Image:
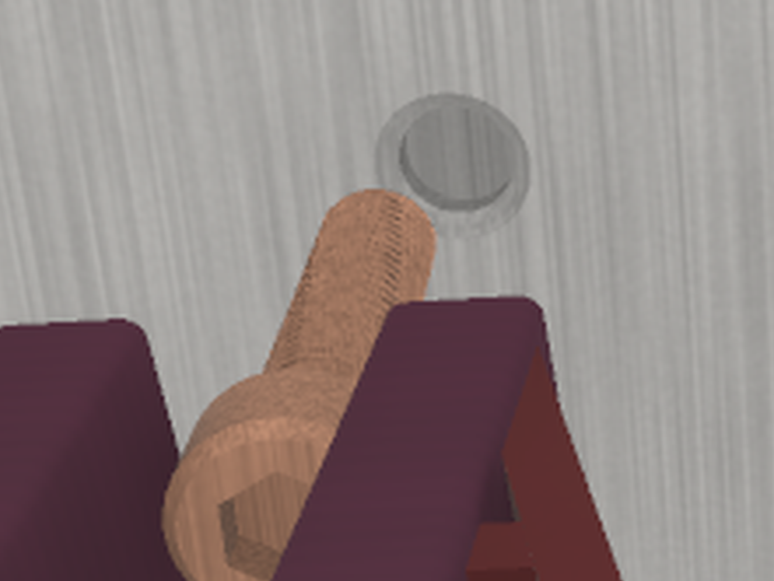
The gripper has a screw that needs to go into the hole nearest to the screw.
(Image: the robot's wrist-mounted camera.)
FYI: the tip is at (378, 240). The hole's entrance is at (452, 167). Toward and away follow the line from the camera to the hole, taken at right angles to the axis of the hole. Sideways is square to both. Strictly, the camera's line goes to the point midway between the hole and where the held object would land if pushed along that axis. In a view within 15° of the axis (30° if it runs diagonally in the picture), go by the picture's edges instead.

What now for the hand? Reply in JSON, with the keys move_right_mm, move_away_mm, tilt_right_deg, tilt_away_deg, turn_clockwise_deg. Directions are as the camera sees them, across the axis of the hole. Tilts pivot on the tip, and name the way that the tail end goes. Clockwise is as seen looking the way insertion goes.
{"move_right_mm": 2.3, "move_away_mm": -1.8, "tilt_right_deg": -4, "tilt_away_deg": 2, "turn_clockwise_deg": 0}
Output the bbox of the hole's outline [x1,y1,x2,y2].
[395, 113, 510, 219]
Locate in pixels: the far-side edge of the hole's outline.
(429, 213)
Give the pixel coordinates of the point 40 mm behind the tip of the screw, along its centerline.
(286, 526)
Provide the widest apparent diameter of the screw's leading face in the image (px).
116 px
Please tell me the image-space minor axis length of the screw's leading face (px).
103 px
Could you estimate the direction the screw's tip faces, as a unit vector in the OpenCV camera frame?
[-0.11, -0.40, 0.91]
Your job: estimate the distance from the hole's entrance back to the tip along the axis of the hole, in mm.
13.2 mm
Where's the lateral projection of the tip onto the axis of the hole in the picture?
(421, 234)
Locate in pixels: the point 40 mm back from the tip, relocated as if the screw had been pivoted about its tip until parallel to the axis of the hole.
(227, 531)
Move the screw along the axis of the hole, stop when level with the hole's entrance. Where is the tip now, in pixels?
(413, 173)
